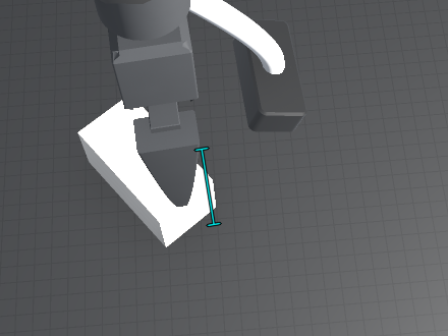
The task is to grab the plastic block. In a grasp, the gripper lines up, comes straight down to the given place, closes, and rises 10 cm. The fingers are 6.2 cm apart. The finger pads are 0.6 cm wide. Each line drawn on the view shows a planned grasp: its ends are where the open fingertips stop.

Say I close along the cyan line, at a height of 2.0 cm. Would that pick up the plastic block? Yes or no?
No
